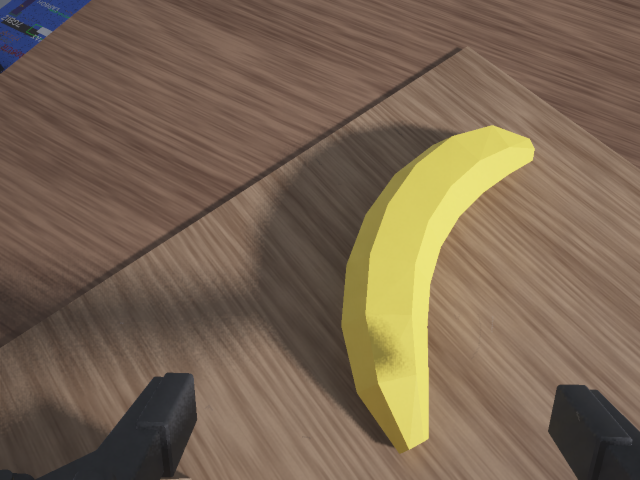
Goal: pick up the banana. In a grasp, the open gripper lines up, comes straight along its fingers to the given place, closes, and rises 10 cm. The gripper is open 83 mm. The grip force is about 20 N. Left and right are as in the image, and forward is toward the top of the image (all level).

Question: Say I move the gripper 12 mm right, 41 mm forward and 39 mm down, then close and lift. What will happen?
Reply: It's held firmly, and lifts cleanly.
